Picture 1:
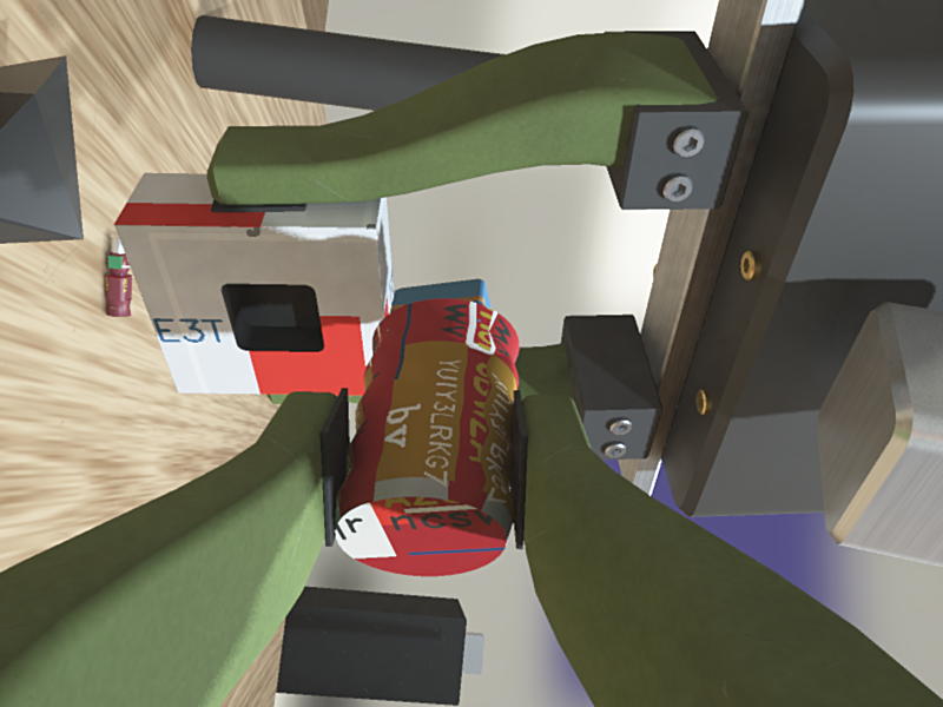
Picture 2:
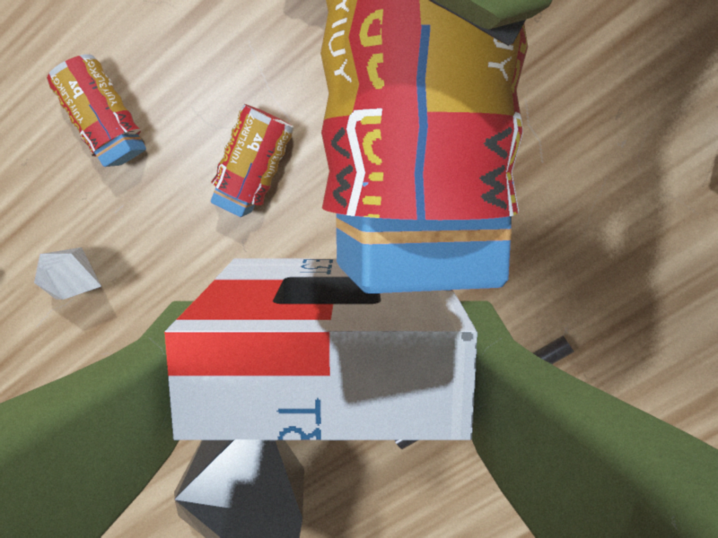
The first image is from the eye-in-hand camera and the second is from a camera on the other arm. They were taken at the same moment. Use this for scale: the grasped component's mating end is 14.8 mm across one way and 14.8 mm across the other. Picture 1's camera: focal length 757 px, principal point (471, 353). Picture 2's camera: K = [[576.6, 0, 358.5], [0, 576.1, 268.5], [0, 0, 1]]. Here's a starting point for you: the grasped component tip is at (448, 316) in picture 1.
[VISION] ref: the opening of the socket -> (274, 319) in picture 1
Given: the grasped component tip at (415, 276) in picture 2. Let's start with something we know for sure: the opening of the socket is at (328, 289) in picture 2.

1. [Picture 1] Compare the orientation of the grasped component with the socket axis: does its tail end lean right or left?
left
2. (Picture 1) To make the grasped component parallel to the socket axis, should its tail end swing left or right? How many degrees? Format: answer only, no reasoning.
3° right
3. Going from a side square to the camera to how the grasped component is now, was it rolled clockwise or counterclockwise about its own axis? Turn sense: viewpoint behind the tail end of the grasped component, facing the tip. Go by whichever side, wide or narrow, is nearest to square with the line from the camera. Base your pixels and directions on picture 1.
counterclockwise
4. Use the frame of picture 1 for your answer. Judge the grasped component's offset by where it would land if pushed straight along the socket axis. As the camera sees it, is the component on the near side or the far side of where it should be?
the near side
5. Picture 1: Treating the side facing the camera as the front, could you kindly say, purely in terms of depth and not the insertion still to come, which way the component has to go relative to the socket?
Toward the back
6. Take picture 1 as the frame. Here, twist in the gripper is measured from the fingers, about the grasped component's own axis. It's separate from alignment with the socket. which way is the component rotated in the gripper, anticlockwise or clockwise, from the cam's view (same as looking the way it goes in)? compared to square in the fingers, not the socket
anticlockwise
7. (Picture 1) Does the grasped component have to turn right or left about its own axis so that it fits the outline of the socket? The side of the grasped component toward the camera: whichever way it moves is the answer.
right
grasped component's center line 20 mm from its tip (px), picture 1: (437, 407)
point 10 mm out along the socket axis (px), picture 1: (263, 357)
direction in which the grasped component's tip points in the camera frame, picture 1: [0.06, -0.70, 0.71]
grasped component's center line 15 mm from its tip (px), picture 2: (418, 132)
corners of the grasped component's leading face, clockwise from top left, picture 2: (338, 266), (452, 262), (506, 287), (366, 293)
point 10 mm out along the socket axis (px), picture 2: (328, 229)
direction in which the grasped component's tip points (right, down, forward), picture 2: [0.00, 0.98, 0.19]
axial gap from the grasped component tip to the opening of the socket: 10.7 mm
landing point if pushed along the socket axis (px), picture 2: (413, 368)
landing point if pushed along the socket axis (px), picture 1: (450, 275)
